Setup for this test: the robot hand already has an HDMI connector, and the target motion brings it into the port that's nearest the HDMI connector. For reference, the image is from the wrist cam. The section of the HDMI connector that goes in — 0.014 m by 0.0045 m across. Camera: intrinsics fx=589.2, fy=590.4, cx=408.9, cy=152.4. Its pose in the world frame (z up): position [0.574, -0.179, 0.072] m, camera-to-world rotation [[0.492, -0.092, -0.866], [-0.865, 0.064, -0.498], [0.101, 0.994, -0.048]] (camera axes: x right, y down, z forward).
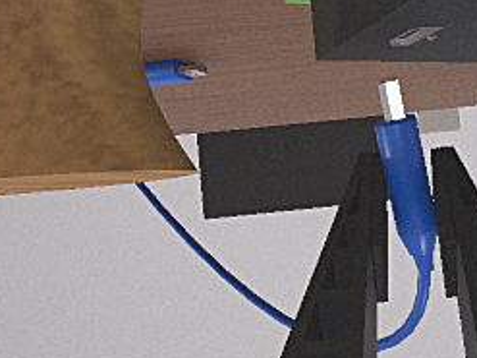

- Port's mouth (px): (412, 36)
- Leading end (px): (387, 80)
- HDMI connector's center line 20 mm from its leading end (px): (404, 163)
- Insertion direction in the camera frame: [-0.10, -0.99, 0.05]
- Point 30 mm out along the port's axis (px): (424, 160)

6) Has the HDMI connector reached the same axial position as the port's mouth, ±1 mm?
No
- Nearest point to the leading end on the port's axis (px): (416, 79)
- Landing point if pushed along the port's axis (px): (383, 37)

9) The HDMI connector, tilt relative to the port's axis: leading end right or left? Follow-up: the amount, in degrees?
6 deg left

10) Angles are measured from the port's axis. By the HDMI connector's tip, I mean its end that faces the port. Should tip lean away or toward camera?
away

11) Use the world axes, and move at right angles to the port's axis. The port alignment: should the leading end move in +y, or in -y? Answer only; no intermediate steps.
-y

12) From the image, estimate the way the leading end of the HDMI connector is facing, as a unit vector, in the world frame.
[0.12, 0.18, -0.98]

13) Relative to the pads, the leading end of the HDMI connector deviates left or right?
Left

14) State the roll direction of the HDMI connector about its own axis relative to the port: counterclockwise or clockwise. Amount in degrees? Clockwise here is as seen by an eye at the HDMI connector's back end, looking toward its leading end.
30 deg counterclockwise

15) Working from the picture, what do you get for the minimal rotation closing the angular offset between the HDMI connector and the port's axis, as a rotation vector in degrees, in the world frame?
[-10, 7, 0]

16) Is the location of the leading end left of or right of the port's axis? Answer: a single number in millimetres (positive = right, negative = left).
-6.9
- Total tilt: 12 deg
